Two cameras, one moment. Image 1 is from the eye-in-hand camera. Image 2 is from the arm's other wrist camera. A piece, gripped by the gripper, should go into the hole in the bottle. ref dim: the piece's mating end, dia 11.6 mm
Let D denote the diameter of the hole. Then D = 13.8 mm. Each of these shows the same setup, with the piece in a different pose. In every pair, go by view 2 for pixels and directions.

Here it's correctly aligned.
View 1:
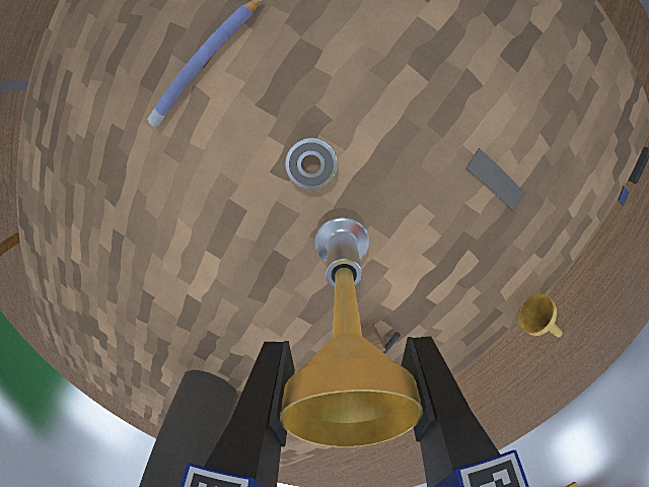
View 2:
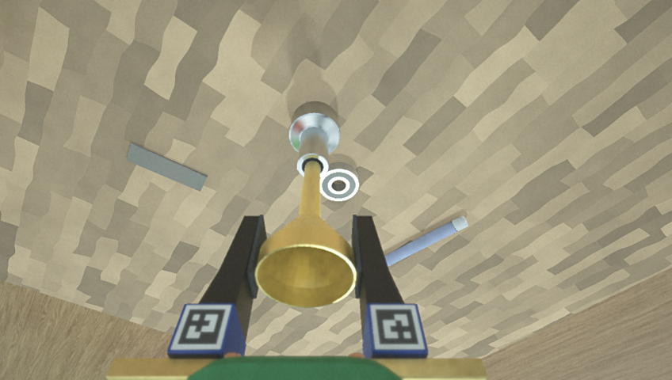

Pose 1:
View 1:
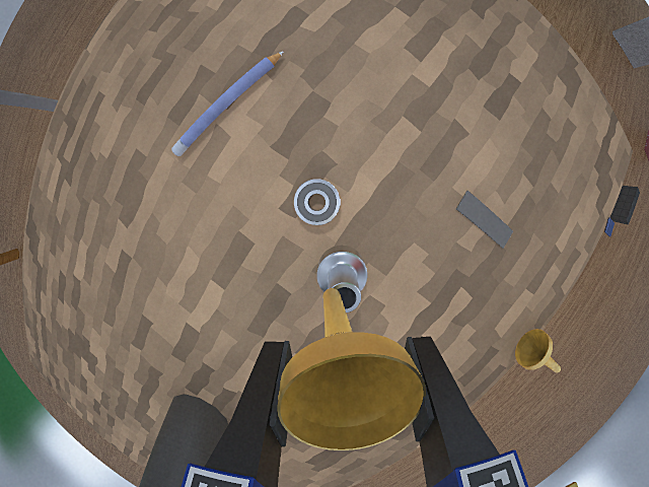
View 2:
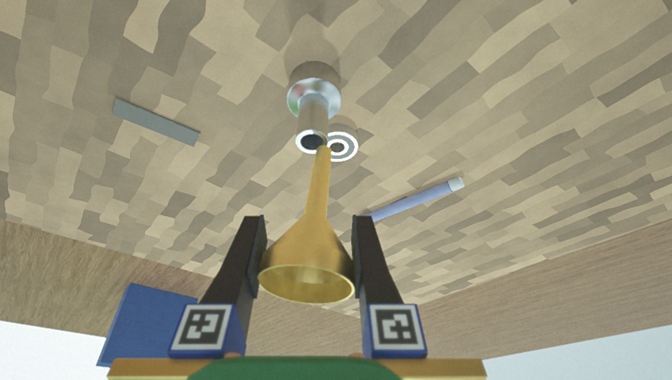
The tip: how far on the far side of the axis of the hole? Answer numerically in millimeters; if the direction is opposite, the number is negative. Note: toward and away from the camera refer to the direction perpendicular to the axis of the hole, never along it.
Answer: 3.0
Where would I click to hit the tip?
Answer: [323, 150]
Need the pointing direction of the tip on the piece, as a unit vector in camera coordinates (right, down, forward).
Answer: [0.09, -0.78, 0.62]

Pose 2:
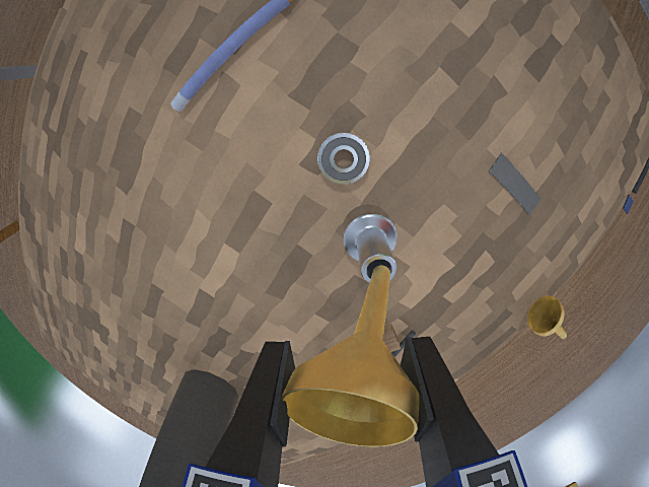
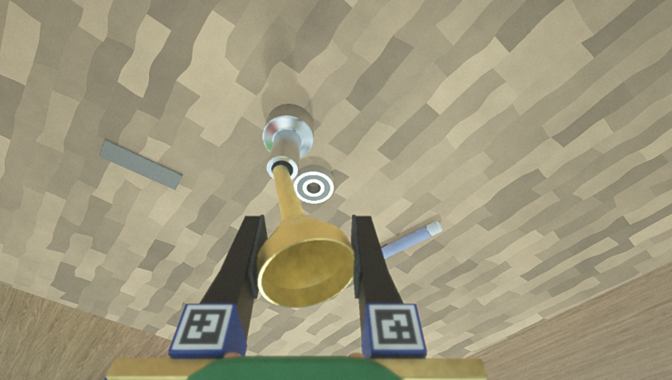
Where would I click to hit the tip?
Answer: [280, 171]
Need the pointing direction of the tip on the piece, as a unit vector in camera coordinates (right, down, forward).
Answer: [-0.26, -0.56, 0.79]

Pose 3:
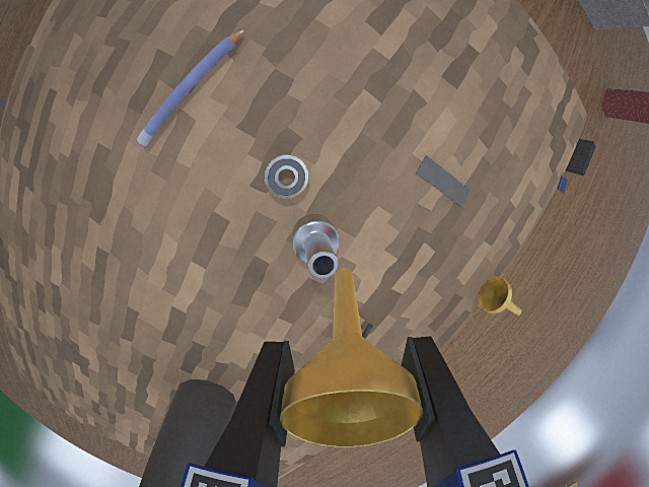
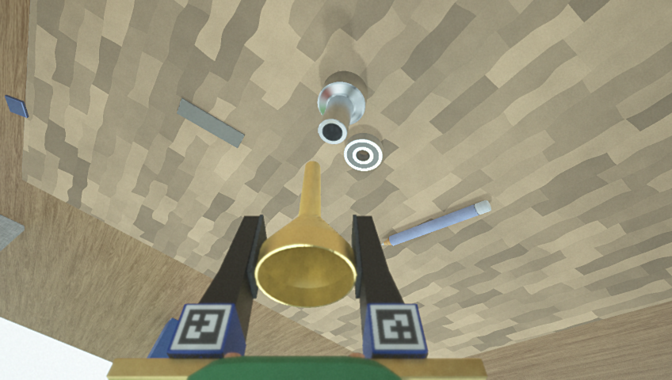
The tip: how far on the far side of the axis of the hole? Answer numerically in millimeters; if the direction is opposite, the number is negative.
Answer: 9.5
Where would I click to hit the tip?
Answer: [312, 167]
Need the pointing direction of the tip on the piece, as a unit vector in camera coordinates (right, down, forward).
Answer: [0.00, -0.61, 0.79]
